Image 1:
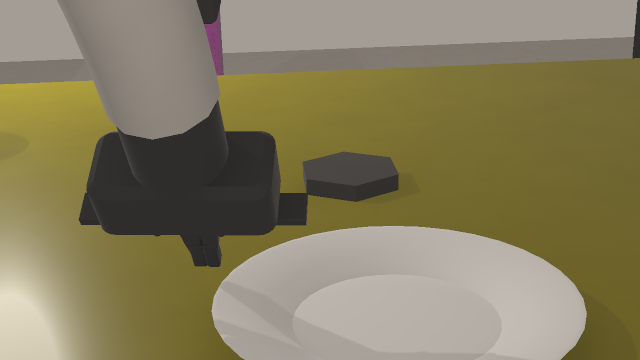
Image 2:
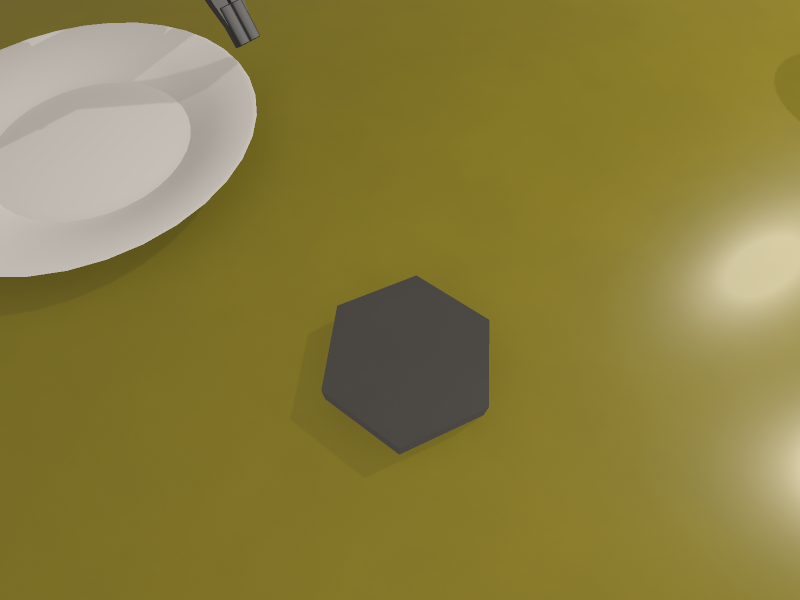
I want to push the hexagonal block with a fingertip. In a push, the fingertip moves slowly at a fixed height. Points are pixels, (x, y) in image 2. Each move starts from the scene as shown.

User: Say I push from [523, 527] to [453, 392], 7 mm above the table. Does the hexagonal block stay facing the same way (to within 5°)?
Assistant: No

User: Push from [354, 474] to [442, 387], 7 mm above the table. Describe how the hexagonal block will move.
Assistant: It slides, and turns counterclockwise by about 30° (seen from above).

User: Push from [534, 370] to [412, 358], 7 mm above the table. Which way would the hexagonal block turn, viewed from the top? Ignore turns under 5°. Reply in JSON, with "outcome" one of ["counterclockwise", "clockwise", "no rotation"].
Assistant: {"outcome": "no rotation"}

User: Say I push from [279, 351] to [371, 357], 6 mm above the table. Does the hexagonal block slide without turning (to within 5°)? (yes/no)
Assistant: yes

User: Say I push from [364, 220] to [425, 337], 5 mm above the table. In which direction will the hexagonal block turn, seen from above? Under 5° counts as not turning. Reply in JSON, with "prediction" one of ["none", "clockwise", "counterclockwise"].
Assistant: {"prediction": "clockwise"}

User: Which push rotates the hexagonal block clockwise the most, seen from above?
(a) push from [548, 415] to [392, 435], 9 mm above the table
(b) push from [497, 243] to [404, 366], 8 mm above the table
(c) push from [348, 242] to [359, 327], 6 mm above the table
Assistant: (a)
